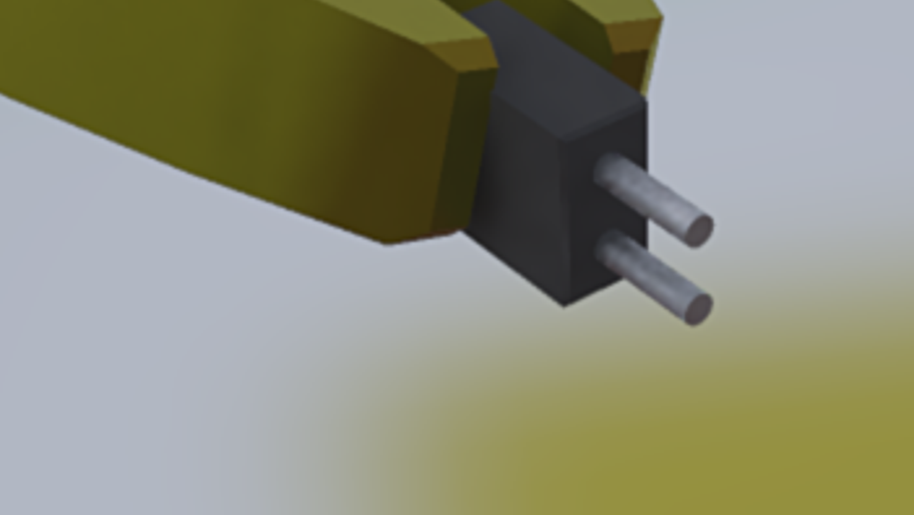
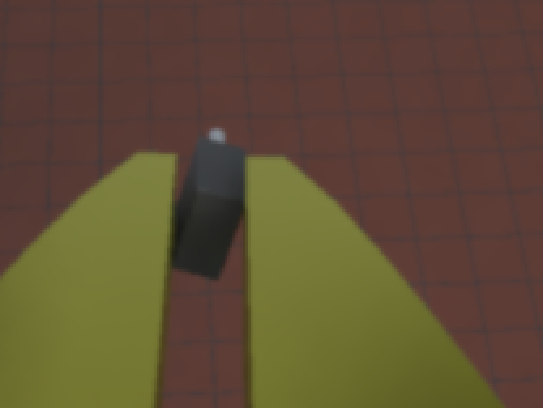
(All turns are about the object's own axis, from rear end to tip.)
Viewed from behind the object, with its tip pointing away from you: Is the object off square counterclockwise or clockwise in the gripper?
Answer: Clockwise
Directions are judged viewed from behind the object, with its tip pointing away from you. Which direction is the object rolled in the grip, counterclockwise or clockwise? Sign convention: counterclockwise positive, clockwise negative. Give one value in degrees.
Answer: -16
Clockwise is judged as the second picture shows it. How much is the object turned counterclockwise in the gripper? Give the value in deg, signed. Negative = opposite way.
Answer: -16
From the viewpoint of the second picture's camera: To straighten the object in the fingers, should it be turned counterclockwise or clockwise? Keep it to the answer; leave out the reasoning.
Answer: Counterclockwise
